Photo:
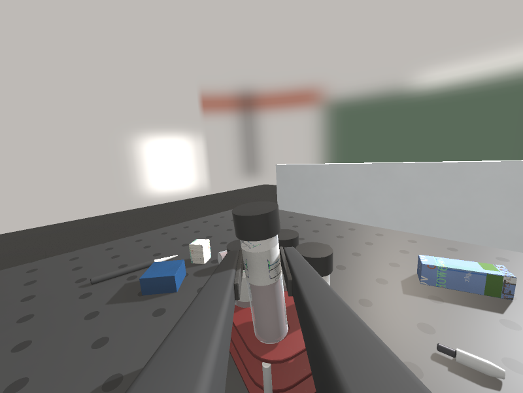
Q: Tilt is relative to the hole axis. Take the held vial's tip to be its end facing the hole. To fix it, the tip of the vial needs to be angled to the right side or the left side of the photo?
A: It needs to be angled to the left side.
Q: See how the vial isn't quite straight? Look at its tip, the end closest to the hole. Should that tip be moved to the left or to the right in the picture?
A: Left
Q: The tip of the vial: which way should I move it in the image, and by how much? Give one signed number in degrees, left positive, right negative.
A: 4°
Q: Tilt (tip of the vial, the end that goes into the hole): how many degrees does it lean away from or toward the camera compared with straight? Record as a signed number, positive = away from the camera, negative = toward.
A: 3°
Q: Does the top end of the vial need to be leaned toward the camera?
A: No
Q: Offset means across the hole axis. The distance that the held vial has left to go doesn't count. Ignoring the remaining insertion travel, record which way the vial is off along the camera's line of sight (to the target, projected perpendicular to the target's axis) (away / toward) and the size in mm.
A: Toward, 4.7 mm
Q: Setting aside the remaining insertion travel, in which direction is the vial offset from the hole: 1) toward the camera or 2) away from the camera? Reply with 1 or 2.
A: 1
